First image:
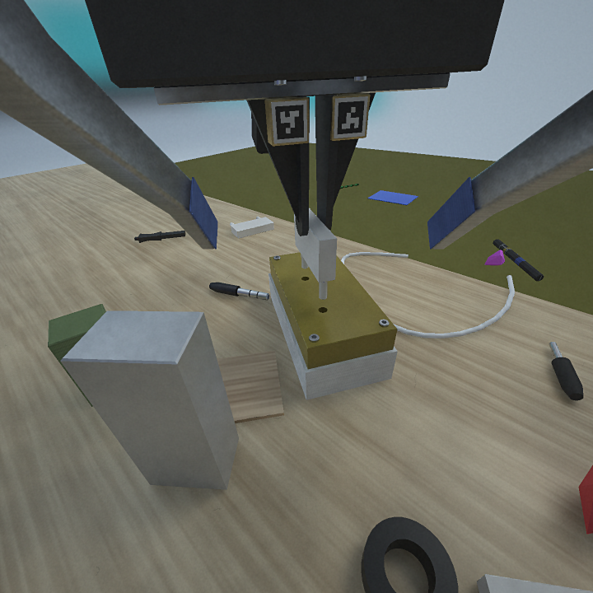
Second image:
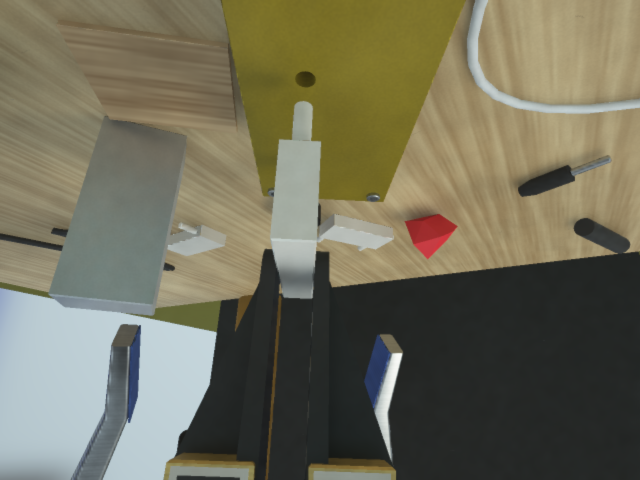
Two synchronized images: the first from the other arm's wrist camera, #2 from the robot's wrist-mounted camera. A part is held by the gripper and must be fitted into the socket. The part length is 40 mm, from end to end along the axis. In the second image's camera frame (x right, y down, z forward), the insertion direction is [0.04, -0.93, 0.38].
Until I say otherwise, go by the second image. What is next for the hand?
It's lined up and straight, so guide it straight in.
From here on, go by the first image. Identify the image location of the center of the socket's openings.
(313, 293)
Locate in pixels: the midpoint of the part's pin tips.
(313, 281)
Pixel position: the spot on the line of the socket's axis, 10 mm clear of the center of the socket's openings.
(313, 280)
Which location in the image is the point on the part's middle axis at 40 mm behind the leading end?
(312, 221)
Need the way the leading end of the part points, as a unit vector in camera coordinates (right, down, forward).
[0.04, 0.81, 0.59]
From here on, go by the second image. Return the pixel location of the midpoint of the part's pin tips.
(303, 150)
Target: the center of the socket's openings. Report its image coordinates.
(305, 126)
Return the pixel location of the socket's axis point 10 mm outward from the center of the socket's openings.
(303, 153)
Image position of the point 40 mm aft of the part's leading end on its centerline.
(296, 276)
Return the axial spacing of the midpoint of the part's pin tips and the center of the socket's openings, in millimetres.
8.9 mm
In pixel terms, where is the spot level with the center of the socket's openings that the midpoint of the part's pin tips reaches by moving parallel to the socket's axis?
(305, 126)
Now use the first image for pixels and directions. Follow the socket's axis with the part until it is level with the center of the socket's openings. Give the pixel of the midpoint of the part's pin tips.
(313, 293)
